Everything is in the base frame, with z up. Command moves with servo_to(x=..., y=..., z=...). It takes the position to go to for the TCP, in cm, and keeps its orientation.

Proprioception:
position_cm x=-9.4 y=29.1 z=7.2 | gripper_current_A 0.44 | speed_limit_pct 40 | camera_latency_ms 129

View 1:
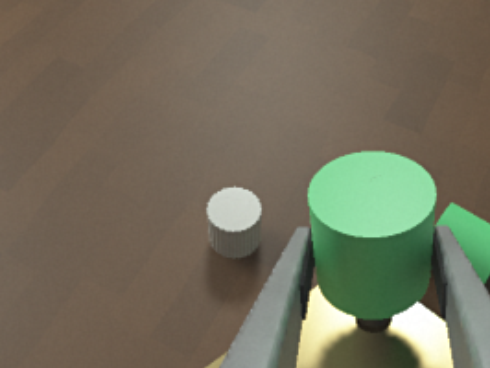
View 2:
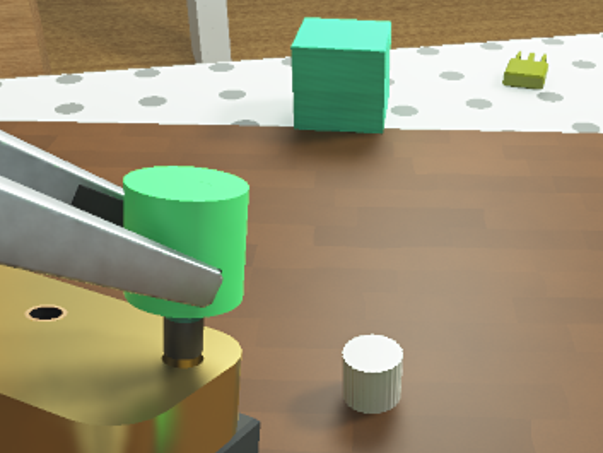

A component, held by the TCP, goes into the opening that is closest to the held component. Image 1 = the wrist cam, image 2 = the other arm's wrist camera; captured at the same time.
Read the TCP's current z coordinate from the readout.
7.2
